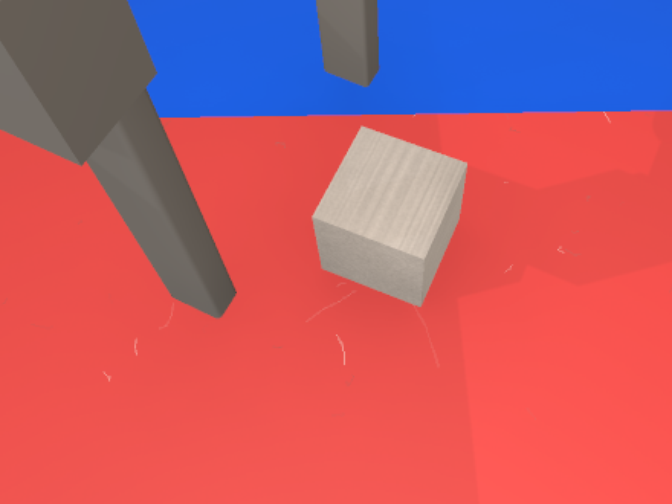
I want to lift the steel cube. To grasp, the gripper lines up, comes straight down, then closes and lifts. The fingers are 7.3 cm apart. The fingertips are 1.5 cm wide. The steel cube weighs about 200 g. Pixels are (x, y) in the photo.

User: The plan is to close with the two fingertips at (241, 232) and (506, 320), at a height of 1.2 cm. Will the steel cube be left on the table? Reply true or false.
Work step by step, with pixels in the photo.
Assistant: Way in: clear.
The fingers overlap it by 1.7 cm from their tips.
Width at the pads: 2.9 cm
Once gripped, the pads press on it head-on.
Weight: about 200 g
Center of mass: (391, 218), 1.3 cm horizontally from the middle of where it's gripped
The pads can hold that.
Answer: false
